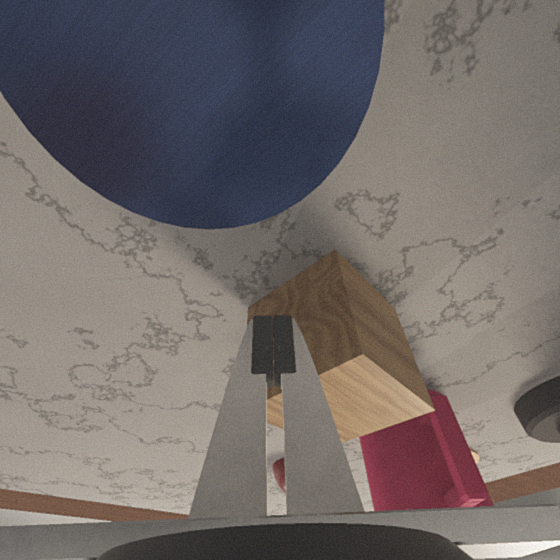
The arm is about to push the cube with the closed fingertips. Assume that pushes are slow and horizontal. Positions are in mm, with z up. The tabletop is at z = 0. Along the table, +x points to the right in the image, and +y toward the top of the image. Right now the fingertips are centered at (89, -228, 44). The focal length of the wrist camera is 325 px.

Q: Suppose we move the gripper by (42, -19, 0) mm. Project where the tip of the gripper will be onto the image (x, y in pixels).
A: (379, 351)

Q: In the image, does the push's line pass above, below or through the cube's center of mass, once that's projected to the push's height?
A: Above it

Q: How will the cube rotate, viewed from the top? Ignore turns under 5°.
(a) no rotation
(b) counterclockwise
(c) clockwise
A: c

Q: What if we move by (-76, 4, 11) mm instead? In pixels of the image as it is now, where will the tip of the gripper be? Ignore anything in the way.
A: (31, 347)

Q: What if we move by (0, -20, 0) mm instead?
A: (273, 355)
